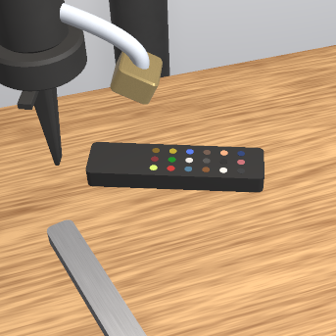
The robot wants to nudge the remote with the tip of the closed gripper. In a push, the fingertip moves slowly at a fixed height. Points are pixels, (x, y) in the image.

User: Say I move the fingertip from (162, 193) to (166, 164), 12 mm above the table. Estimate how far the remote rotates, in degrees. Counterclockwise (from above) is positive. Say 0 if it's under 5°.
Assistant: -16
